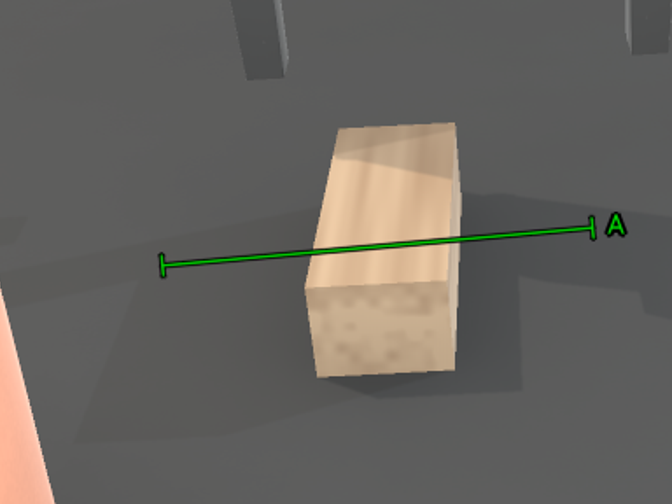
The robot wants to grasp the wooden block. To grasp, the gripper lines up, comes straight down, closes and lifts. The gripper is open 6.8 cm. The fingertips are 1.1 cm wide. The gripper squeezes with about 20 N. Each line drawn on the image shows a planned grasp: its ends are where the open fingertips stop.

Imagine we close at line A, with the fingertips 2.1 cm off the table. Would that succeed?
No
